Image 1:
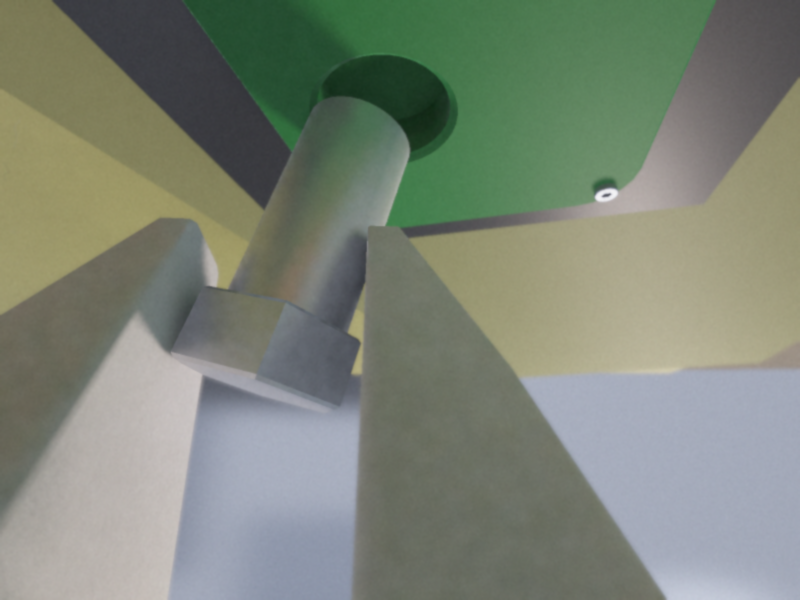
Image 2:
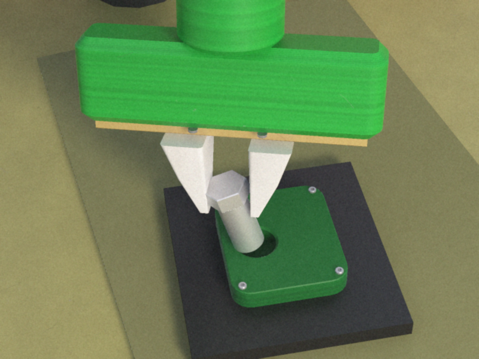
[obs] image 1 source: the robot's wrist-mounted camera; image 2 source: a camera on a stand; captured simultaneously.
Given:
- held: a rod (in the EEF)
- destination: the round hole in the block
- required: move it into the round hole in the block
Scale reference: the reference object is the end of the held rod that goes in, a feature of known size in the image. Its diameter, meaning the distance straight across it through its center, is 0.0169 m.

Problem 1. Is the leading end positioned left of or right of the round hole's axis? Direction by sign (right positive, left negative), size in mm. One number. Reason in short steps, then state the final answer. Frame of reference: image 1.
Leading end at [359, 139], round hole at [384, 118]
Gap along the axis ≈ 2.5 mm
Pushed straight in, it lands at [359, 127]
Its miss has a component of 23.8 px left
Scale that way ≈ 6.19 px/mm
Offset = 23.8 / 6.19 = 3.8 mm
=> -3.8
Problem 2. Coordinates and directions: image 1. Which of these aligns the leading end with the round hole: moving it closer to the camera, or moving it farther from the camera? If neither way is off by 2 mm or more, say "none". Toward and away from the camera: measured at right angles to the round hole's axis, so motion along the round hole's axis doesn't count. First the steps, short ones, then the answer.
Image 1: leading end at [359, 139], round hole at [384, 118]
Image 2: leading end at [248, 241], round hole at [256, 241]
Let g be the gap along the axis, d the offset away from image 1's camera, and s the offset to the right in image 1
s ≈ -3.8 mm
In image 1 it looks 3.4 mm out along the axis: 0.73 g + 0.68 d + 0.02 s = 3.4
In image 2 it looks 0.3 mm out along the axis: 0.68 g - 0.73 d - 0.12 s = 0.3
Solving: g = 2.4 mm, d = 2.5 mm
=> closer
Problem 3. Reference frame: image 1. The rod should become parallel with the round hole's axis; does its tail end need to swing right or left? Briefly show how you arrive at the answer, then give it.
Leading end at [359, 139]
30 mm back along its center line: [292, 305]
If it were straight, that would be at [351, 315]
The difference has a component of 60.0 px left
At about 7.33 px/mm, that's 60.0 / 7.33 = 8.2 mm
Its tail end leans asin(8.2 / 30) = 16° that way, so its leading end points right
=> right
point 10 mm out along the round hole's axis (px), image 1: [383, 170]
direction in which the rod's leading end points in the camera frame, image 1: [0.27, -0.89, 0.36]
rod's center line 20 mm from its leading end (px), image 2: [237, 214]
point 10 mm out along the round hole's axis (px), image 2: [256, 228]
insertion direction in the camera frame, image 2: [0.03, 0.72, 0.69]
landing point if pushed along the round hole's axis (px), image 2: [248, 244]
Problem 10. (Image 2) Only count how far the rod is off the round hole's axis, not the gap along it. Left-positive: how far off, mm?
4.2 mm
